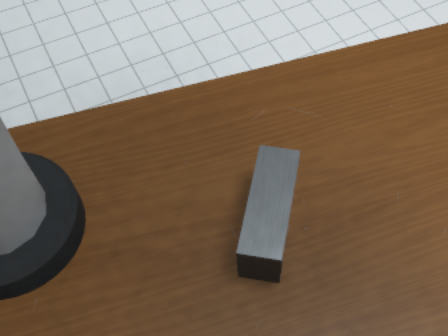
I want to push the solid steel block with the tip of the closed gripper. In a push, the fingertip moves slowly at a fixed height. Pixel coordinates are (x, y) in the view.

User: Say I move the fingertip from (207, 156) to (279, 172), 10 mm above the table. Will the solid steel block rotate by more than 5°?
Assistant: Yes.
